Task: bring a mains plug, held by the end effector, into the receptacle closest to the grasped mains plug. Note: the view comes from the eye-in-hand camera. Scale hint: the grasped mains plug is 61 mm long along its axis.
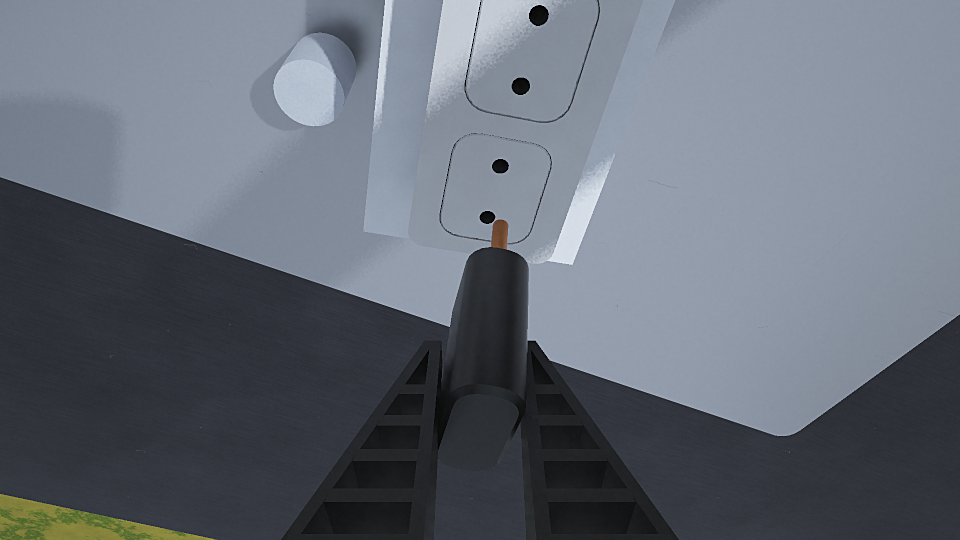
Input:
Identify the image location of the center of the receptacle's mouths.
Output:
(493, 192)
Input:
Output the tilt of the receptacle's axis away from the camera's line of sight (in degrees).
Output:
32 degrees
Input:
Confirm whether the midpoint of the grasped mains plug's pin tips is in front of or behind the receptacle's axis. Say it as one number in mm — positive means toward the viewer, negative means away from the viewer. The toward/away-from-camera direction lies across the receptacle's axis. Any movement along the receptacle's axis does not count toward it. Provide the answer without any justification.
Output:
-5
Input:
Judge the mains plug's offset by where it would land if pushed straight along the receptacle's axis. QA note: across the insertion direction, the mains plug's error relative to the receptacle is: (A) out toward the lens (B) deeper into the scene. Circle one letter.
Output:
B
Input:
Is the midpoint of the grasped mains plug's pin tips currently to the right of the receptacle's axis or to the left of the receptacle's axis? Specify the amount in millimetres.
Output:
left, 1 mm
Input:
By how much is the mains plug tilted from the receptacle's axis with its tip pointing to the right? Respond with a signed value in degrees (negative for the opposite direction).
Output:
4
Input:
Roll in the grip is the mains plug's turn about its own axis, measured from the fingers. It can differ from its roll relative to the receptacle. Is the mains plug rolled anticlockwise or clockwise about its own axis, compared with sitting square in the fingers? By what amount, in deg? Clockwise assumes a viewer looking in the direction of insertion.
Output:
clockwise, 13 degrees
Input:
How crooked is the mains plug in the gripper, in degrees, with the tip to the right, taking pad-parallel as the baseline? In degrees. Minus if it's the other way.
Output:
4
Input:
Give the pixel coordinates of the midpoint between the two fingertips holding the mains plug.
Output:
(480, 351)
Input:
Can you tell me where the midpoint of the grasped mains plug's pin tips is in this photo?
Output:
(492, 249)
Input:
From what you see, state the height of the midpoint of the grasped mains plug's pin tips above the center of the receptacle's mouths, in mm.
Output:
22 mm
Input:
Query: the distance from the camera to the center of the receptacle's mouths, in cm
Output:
18.8 cm
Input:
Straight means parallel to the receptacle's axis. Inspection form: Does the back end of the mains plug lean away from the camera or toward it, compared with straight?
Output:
The back end leans 3° away from the camera.
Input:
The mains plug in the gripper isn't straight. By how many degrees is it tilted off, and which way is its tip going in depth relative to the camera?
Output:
3°, tip toward the camera
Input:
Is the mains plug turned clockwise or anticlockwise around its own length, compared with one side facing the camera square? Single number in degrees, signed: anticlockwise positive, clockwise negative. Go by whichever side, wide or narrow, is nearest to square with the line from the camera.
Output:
-9
